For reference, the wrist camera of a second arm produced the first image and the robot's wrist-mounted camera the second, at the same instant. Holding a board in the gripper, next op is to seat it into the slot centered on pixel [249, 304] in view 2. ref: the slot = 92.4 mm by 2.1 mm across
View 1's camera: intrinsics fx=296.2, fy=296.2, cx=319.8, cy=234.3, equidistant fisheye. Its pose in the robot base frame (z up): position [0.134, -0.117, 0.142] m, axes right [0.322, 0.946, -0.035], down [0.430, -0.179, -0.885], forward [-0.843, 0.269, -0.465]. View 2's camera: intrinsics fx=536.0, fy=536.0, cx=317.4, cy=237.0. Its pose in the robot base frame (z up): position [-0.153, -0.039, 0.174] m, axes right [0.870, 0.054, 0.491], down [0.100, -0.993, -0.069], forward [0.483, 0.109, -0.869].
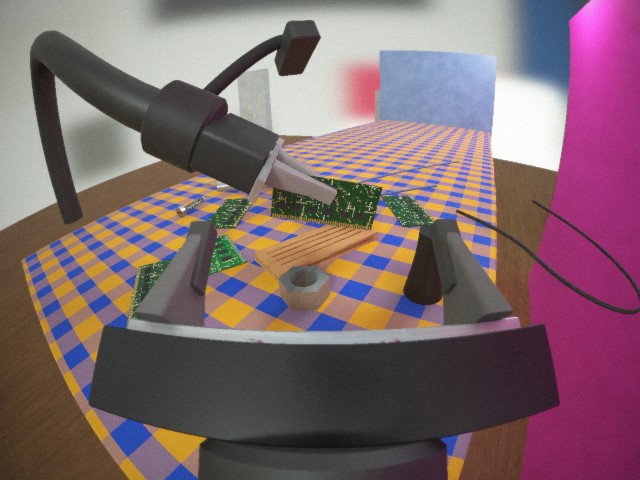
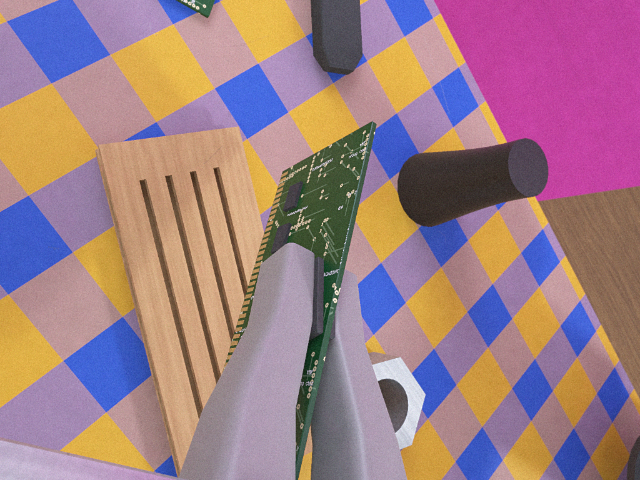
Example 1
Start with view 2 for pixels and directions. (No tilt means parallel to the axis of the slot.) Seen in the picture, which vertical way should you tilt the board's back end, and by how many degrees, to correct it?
Down, 10°
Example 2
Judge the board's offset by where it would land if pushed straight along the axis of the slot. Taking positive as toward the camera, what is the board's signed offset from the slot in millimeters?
+9 mm
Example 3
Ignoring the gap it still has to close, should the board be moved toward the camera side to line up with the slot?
No
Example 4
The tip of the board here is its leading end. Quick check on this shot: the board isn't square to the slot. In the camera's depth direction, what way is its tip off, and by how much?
Toward the camera, 7°
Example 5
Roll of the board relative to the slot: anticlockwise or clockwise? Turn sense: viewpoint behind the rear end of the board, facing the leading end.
Clockwise
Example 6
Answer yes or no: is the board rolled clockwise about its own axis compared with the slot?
Yes
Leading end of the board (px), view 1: (321,223)
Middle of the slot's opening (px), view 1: (324,246)
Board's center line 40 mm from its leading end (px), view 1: (328,182)
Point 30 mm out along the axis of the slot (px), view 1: (323,216)
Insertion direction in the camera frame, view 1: [0.04, 0.88, 0.46]
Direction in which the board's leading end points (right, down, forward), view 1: [-0.16, 0.84, 0.52]
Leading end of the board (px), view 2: (244,304)
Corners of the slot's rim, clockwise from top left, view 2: (214,173), (220,172), (283,432), (277,434)
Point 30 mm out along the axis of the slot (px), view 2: (289,309)
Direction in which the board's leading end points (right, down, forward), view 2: [-0.60, 0.21, 0.77]
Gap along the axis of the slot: 19 mm
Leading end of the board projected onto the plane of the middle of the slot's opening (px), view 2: (222,302)
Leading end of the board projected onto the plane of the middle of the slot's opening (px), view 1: (322,242)
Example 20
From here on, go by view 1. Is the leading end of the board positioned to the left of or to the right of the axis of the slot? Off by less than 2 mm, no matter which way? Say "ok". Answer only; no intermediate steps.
Left
